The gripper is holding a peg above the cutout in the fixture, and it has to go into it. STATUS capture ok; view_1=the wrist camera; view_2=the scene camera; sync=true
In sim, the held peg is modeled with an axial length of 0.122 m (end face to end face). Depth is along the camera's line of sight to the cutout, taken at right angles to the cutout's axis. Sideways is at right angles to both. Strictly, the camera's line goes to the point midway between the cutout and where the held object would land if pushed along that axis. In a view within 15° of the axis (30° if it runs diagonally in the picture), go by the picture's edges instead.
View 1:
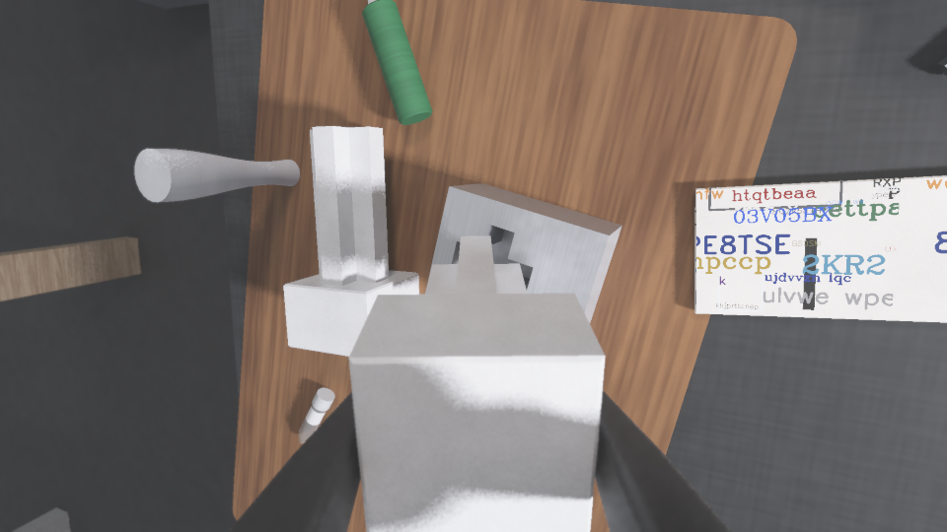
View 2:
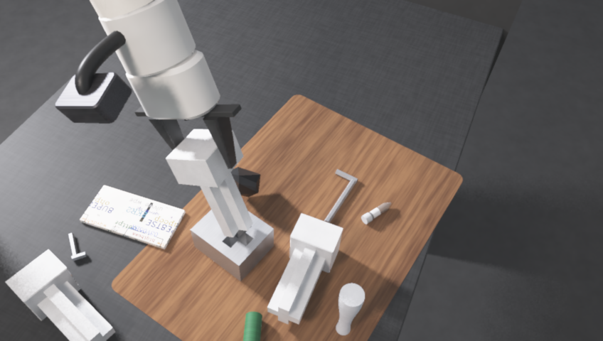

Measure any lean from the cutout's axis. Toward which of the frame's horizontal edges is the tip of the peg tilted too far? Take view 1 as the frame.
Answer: Toward the top edge
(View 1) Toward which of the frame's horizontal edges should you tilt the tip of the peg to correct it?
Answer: Toward the bottom edge
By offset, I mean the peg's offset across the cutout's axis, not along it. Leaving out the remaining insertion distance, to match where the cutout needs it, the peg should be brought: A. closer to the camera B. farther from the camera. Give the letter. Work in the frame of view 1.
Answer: A
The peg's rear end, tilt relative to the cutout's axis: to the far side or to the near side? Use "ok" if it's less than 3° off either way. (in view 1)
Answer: near side
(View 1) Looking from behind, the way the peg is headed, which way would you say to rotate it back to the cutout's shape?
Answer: Clockwise.
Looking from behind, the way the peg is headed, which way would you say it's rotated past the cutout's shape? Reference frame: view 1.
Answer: Counterclockwise.
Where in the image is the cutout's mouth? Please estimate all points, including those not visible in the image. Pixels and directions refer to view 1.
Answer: (490, 267)
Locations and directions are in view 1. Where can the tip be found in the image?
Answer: (476, 277)
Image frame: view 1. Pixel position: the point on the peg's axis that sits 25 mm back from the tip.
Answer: (476, 299)
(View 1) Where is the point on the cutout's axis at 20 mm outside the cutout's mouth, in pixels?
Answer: (474, 275)
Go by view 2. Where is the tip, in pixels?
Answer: (237, 225)
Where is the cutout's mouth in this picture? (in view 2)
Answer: (237, 233)
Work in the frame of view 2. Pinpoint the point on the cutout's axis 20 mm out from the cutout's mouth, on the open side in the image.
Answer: (236, 224)
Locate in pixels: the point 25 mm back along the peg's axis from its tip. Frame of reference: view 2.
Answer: (230, 210)
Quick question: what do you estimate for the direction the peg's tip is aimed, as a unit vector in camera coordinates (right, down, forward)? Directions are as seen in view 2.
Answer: [0.27, 0.78, 0.57]
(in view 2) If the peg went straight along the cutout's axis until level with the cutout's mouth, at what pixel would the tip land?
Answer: (238, 232)
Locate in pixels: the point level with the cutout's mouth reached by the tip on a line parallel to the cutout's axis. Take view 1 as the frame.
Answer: (489, 270)
